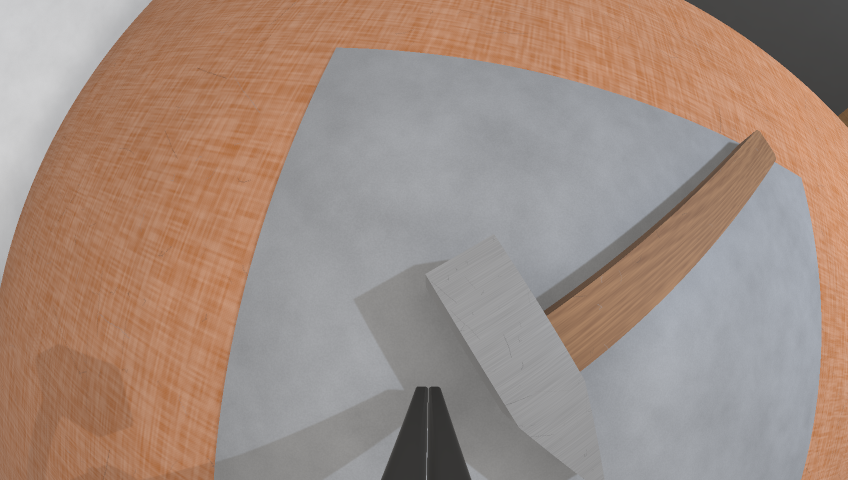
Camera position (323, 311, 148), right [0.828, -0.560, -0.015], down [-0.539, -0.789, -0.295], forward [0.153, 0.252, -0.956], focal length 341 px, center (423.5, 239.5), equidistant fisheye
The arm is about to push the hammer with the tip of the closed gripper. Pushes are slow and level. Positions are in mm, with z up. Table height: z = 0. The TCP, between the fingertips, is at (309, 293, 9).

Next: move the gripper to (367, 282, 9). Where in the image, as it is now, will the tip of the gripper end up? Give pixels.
(553, 335)

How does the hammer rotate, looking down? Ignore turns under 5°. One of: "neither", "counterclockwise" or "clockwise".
neither

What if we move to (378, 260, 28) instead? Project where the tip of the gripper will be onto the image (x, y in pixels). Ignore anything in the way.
(622, 358)

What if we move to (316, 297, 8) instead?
(435, 380)
